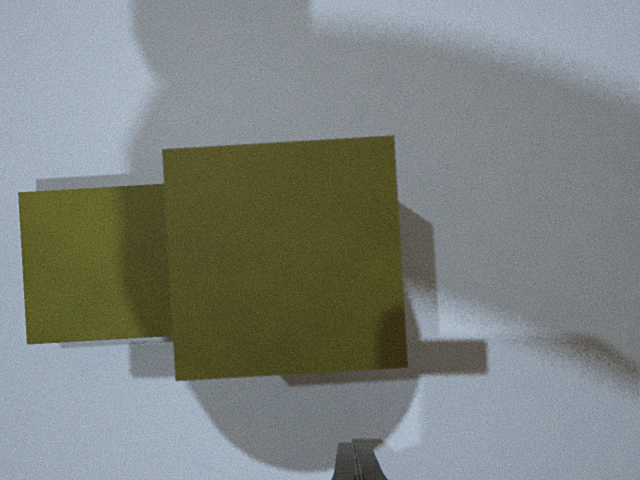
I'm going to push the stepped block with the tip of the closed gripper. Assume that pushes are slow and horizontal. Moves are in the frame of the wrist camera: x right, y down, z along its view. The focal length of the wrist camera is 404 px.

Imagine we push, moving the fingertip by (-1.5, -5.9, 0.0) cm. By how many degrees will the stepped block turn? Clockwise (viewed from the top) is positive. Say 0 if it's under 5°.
-8

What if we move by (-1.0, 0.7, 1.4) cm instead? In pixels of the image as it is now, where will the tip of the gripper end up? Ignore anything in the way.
(323, 458)
